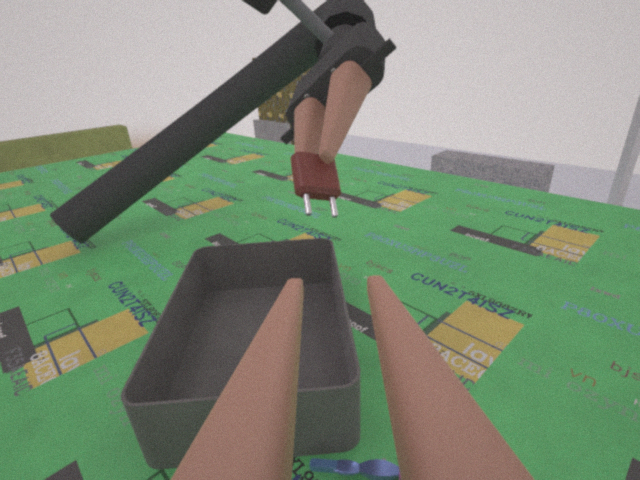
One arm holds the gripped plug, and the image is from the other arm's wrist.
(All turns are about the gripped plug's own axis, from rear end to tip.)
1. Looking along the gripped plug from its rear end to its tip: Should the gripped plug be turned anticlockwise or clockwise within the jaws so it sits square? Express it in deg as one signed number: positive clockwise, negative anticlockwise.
-22
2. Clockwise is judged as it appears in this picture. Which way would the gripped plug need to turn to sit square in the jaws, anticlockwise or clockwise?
clockwise
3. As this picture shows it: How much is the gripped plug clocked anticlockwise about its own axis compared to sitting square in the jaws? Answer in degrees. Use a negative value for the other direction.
22
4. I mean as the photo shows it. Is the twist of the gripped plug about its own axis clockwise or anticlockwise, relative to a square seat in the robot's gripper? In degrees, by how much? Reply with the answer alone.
anticlockwise, 22°
